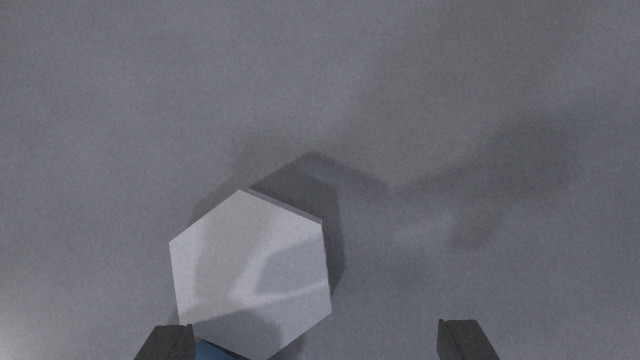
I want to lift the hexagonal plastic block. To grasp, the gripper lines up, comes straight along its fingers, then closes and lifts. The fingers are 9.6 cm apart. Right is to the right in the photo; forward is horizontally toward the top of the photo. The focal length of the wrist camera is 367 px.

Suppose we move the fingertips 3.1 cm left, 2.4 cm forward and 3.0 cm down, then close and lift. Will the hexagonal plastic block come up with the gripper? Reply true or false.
true

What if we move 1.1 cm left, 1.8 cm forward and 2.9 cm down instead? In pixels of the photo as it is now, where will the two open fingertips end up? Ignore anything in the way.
(193, 273) and (396, 268)

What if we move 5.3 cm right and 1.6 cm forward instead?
(328, 300) and (575, 296)

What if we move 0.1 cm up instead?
(194, 339) and (437, 335)

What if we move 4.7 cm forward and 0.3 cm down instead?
(196, 219) and (436, 214)

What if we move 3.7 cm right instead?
(288, 339) and (532, 335)

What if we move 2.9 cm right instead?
(266, 339) and (510, 335)
